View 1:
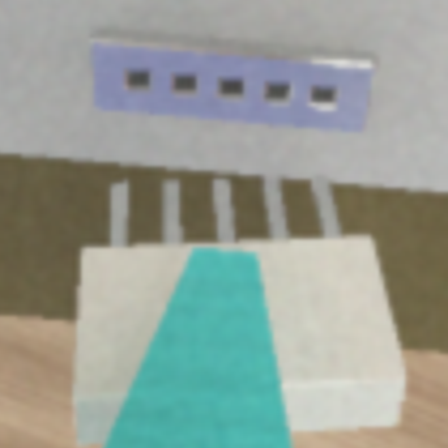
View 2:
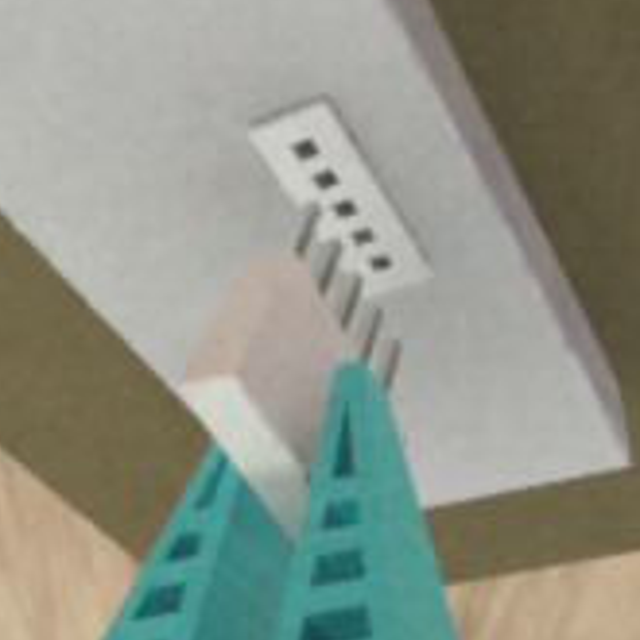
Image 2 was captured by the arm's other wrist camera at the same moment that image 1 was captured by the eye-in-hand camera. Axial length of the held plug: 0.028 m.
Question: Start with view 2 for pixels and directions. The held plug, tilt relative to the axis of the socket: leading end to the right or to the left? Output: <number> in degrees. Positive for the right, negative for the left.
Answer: 10.6

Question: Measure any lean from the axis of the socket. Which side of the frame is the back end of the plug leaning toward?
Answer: Left
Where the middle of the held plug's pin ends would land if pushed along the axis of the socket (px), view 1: (231, 104)
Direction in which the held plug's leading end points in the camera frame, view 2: [0.22, -0.56, 0.80]
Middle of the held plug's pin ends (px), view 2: (355, 277)
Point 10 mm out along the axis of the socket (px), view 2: (338, 271)
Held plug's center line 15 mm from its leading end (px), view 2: (319, 377)

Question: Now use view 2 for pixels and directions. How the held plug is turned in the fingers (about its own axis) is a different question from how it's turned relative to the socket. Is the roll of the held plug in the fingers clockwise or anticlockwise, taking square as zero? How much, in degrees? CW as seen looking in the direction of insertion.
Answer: 0.7 degrees anticlockwise
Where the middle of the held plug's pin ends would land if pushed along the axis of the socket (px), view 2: (361, 205)

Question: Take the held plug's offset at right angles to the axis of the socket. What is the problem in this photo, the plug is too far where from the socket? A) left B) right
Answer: B

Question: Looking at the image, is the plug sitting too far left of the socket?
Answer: No
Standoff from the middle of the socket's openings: 11.9 mm
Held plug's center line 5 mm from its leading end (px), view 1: (224, 218)
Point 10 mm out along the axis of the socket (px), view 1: (222, 155)
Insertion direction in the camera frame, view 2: [0.04, -0.64, 0.76]
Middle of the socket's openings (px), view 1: (230, 89)

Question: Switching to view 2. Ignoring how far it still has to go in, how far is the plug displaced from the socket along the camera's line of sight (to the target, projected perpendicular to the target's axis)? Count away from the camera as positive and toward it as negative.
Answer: -1.2 mm

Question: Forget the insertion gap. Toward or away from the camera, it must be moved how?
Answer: Away from the camera
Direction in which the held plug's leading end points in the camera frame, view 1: [-0.11, -0.55, 0.83]
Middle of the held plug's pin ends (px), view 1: (220, 184)
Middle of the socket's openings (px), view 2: (344, 211)

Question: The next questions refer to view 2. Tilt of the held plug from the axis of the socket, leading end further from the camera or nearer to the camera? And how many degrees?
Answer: 3.8 degrees further

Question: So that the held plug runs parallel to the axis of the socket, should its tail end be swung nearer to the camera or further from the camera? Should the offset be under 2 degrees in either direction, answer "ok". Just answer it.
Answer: Further
